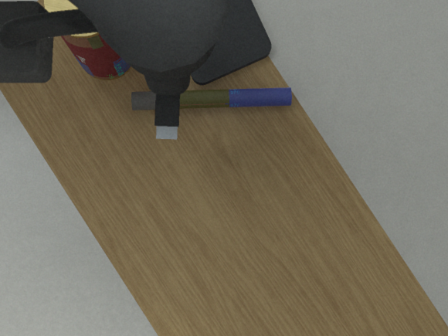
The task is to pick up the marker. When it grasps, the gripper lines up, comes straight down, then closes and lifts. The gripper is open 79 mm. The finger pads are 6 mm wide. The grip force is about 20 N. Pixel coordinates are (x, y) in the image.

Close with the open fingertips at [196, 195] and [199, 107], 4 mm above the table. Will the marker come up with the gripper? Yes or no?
No
